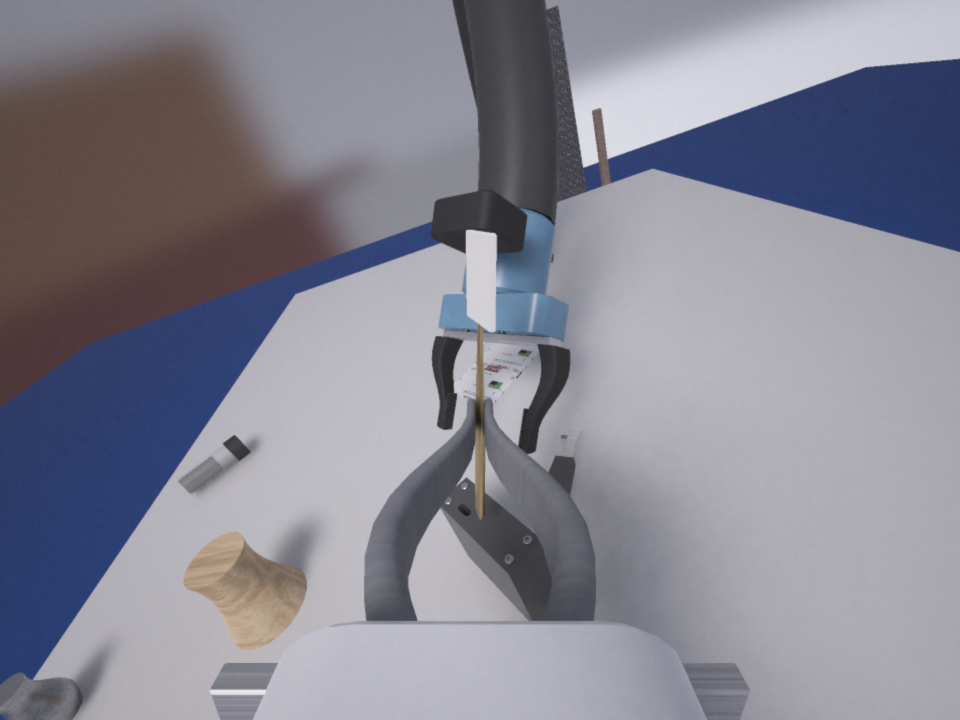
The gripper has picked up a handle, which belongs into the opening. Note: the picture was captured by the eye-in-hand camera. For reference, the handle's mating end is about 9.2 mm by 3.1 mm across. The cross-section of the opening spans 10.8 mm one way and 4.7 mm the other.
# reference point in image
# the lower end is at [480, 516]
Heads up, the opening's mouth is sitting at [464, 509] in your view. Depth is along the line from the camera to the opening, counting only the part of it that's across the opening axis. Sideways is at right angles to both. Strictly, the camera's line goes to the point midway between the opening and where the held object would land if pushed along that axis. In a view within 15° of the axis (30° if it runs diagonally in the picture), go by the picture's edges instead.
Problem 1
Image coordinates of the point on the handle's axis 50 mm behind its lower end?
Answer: [480, 436]
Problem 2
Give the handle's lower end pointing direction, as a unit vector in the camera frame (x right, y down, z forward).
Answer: [0.00, 0.94, 0.35]
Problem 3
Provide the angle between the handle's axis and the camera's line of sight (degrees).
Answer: 49 degrees
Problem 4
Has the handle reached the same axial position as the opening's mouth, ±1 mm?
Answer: No
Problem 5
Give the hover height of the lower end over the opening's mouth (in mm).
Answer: 14.3 mm
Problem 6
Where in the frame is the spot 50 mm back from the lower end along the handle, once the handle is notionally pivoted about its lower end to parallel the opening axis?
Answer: [449, 455]
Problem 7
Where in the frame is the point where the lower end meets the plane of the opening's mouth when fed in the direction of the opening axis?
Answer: [487, 530]
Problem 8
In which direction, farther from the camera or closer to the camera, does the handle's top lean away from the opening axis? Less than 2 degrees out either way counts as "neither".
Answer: Farther
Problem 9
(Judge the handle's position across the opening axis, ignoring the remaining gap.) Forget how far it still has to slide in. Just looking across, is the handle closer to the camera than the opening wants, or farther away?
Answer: closer
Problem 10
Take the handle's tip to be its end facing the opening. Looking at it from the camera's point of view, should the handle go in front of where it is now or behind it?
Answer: behind
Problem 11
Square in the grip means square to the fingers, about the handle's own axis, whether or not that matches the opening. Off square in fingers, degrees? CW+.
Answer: -20°
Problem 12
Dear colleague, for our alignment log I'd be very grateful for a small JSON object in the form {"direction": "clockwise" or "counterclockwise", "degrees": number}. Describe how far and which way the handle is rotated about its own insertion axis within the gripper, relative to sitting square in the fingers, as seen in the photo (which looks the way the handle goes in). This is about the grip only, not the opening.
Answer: {"direction": "counterclockwise", "degrees": 20}
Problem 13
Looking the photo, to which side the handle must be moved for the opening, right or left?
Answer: Left
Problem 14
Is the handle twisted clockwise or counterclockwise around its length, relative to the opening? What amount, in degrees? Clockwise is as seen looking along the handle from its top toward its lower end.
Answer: Clockwise, 17 degrees
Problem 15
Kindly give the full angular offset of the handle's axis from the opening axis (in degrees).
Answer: 22 degrees
